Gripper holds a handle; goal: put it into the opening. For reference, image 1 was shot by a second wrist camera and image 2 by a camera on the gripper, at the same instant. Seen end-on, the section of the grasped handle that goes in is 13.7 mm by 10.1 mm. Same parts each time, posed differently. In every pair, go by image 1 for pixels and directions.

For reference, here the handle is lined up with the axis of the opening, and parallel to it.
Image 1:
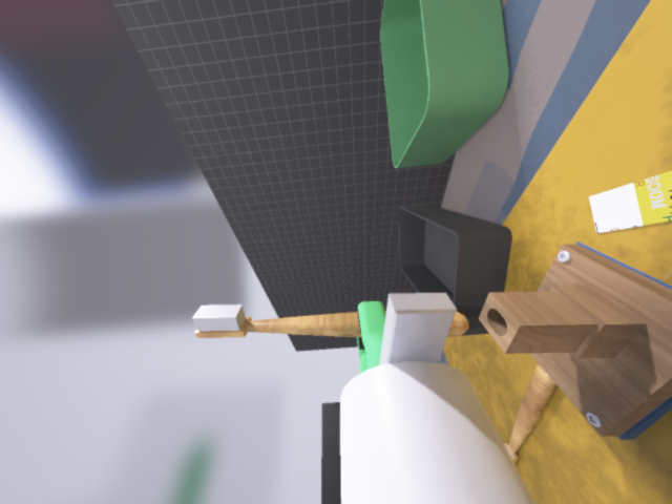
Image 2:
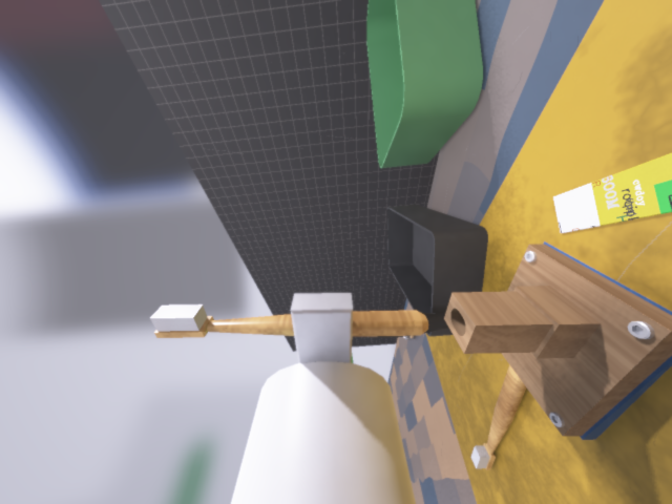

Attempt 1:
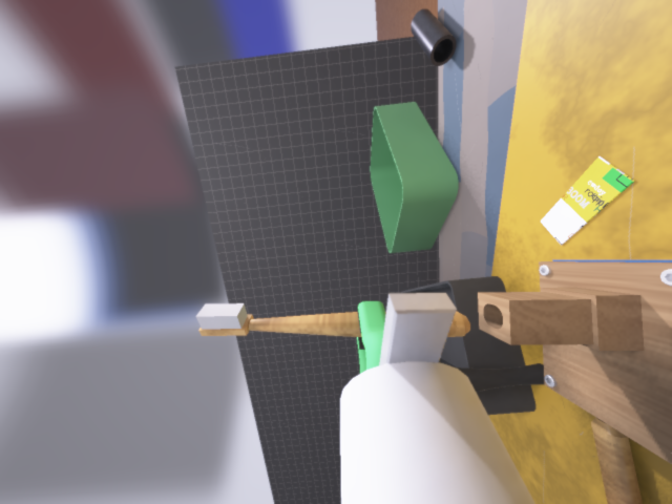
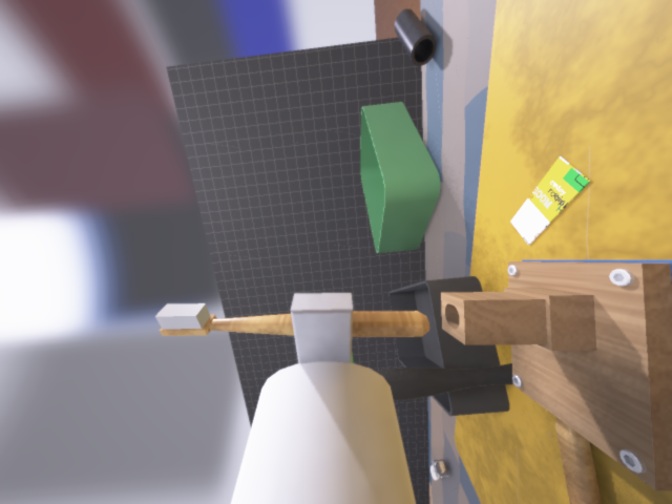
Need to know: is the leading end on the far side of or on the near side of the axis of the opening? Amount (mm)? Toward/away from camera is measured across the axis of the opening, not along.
4.5 mm to the far side

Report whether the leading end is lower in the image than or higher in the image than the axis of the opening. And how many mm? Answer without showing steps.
3.5 mm lower

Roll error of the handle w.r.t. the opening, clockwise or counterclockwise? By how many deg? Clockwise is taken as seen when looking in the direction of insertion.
31 deg clockwise

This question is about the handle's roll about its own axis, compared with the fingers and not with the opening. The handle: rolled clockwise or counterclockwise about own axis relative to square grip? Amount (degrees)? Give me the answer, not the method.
0 deg

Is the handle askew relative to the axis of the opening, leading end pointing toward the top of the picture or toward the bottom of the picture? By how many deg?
0 deg

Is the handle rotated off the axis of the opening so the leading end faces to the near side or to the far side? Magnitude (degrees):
0 deg

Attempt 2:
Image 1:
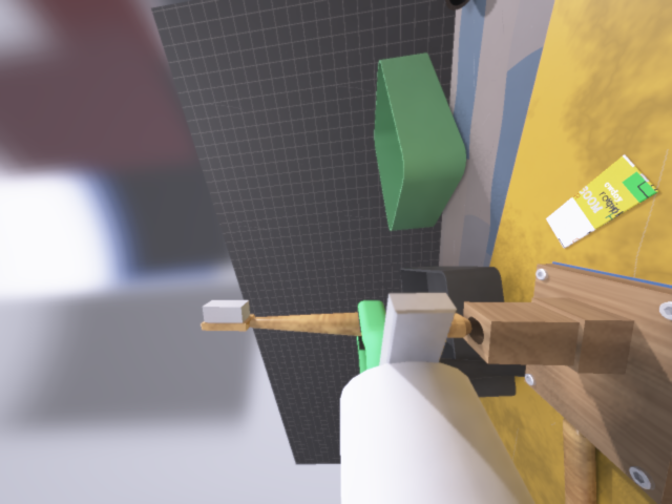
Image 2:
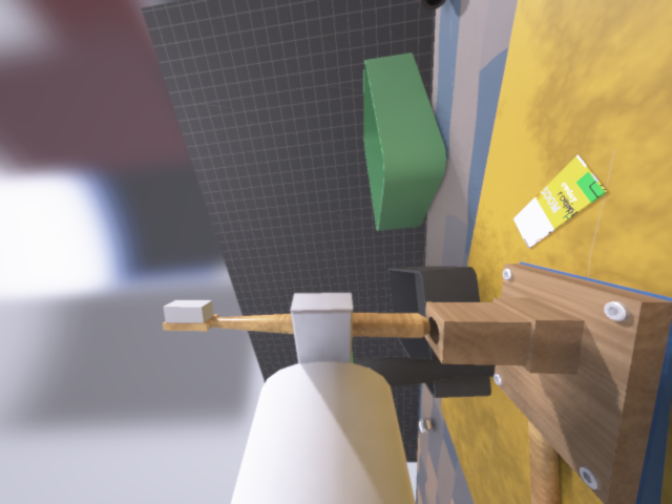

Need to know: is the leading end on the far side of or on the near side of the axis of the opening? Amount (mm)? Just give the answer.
4.0 mm to the far side

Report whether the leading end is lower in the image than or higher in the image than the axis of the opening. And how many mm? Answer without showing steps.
2.2 mm higher

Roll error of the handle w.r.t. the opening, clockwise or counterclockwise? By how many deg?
3 deg clockwise

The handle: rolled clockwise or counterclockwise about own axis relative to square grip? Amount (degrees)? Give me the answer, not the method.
19 deg counterclockwise

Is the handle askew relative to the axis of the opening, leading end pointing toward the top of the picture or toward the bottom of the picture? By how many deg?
0 deg

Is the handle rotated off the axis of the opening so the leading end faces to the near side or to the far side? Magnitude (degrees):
0 deg

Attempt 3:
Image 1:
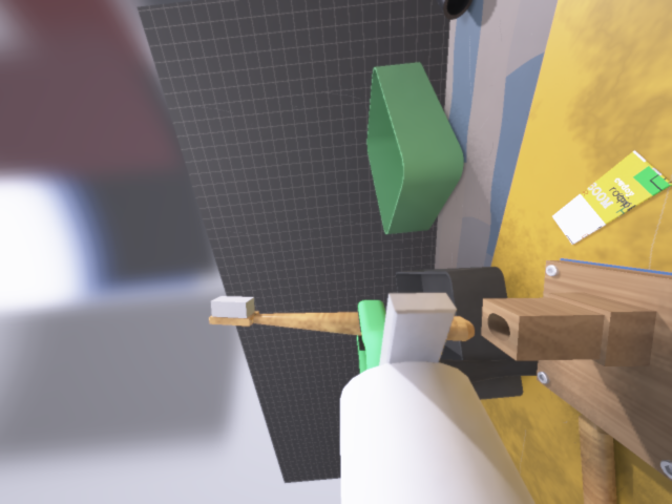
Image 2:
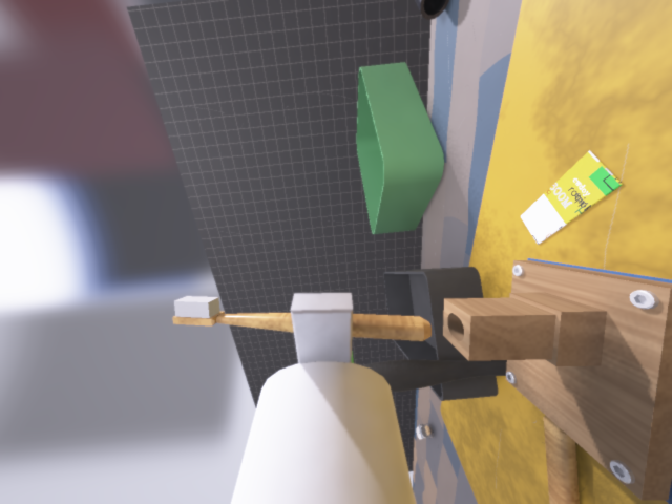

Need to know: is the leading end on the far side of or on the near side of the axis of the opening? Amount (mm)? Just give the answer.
4.1 mm to the far side

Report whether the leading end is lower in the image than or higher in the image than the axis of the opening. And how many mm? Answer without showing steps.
0.8 mm lower

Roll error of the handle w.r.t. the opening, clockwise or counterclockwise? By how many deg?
1 deg clockwise

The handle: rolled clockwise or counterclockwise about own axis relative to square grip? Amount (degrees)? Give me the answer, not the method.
22 deg counterclockwise

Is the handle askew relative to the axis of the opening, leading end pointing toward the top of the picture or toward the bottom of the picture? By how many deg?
4 deg down

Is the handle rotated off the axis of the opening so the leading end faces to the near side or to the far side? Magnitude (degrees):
7 deg to the near side

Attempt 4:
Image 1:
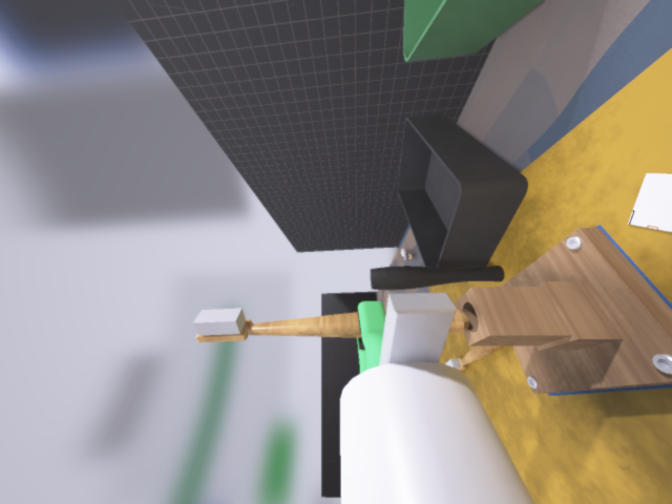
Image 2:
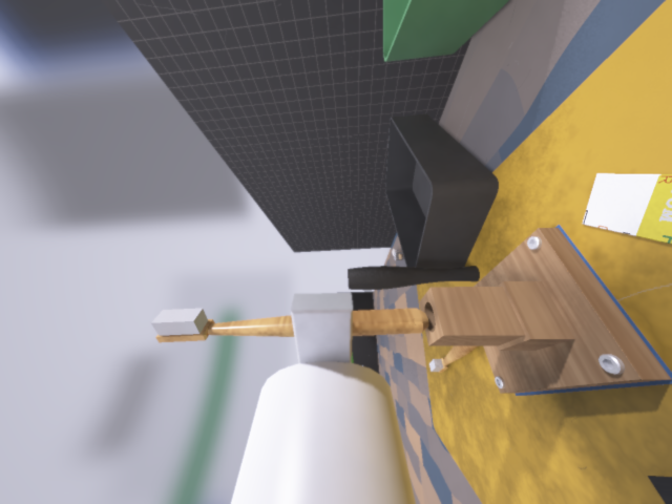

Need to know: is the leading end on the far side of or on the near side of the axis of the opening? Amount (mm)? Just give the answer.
4.9 mm to the far side

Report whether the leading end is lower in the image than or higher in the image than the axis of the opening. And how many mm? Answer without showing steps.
1.5 mm lower

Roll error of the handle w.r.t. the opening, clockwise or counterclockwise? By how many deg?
26 deg counterclockwise

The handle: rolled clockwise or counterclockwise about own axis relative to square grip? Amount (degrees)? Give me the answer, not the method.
0 deg

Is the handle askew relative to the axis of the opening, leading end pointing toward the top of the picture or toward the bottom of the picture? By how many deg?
2 deg up
